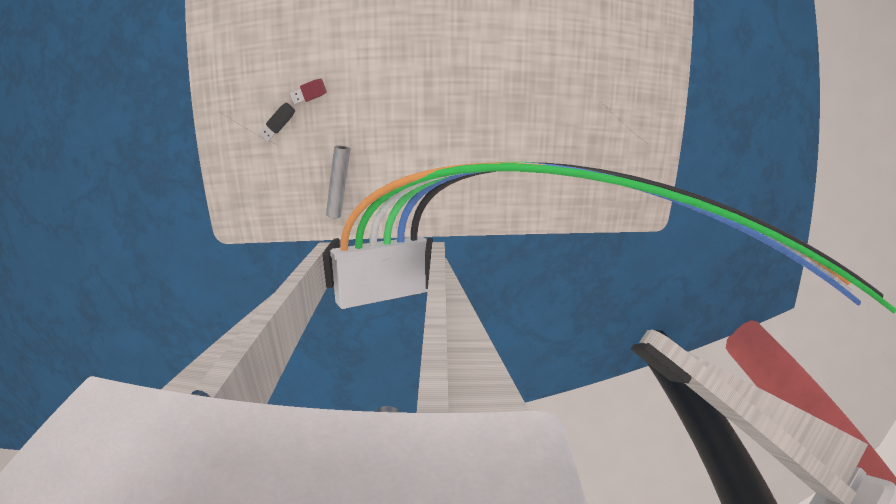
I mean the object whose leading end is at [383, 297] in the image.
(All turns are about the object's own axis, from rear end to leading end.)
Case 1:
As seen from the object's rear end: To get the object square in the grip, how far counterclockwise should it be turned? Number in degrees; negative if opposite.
-30
